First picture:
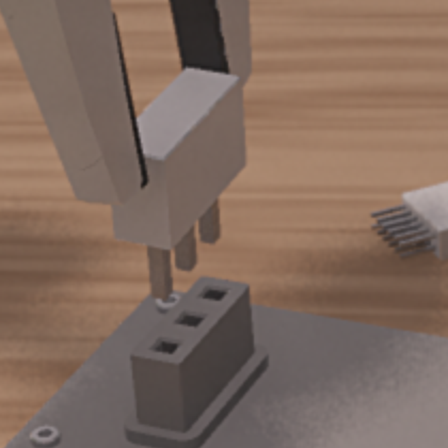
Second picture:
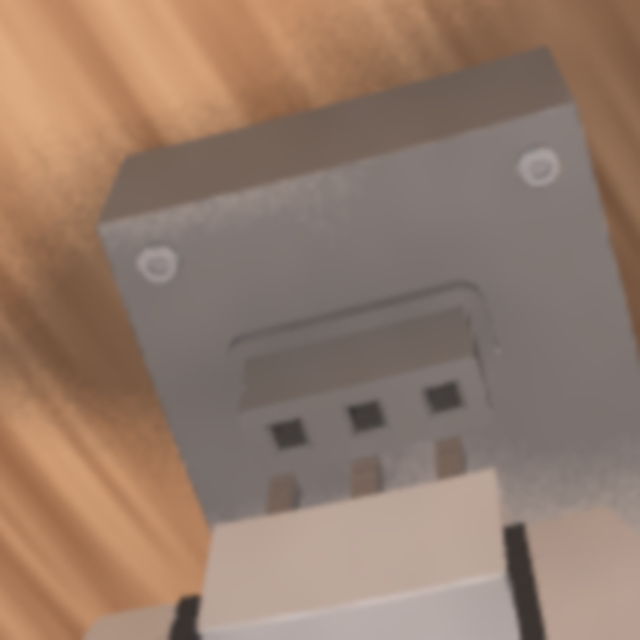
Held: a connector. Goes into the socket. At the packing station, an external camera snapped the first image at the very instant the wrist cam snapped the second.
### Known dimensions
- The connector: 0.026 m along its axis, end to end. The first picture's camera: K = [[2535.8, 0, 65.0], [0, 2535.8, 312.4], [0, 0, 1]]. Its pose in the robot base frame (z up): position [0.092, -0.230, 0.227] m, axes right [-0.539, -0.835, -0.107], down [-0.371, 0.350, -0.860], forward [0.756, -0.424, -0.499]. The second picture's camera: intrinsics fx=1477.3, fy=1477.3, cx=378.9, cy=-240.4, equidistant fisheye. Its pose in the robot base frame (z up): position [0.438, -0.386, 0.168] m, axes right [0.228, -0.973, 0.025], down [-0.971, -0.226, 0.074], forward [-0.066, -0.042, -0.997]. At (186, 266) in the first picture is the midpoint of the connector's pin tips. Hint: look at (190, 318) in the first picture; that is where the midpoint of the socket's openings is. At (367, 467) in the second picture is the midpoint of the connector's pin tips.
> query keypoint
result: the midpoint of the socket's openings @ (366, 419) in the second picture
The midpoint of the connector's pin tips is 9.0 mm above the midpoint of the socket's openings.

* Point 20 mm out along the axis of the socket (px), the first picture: (179, 199)
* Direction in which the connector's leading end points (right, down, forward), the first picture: [0.09, 0.83, 0.55]
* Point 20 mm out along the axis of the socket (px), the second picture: (370, 529)
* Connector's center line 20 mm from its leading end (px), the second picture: (365, 599)
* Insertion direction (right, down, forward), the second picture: [-0.03, -0.07, 1.00]
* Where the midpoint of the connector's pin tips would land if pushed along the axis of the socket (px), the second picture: (366, 421)
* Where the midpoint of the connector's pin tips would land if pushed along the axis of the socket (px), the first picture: (191, 319)
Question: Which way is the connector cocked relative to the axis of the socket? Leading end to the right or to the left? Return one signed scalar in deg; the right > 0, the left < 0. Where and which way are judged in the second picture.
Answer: 1.7
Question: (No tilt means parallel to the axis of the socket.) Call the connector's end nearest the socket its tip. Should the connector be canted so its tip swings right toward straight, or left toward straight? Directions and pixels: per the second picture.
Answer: Left
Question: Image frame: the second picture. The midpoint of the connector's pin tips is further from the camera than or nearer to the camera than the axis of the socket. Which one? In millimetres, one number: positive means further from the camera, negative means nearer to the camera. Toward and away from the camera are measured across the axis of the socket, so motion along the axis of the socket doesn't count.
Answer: 0.2
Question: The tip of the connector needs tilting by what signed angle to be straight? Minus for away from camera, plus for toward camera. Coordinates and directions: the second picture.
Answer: -3.1°
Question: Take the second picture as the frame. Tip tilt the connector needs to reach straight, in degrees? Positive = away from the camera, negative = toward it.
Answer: +3.1°
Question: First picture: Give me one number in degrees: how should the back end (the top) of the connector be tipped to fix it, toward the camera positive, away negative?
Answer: -3.3°
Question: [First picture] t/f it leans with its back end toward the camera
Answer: true
